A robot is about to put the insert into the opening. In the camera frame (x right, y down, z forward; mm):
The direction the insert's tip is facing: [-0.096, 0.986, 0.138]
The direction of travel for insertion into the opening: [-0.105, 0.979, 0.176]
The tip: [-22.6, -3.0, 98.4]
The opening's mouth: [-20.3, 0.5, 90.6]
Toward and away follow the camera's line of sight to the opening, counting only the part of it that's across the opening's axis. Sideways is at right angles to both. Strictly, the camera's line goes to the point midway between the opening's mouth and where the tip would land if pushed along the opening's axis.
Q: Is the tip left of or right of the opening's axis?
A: left

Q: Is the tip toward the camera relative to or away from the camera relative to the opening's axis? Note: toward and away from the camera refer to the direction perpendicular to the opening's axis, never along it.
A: away

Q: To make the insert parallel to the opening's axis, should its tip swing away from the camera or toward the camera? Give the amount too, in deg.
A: away, 2.3°
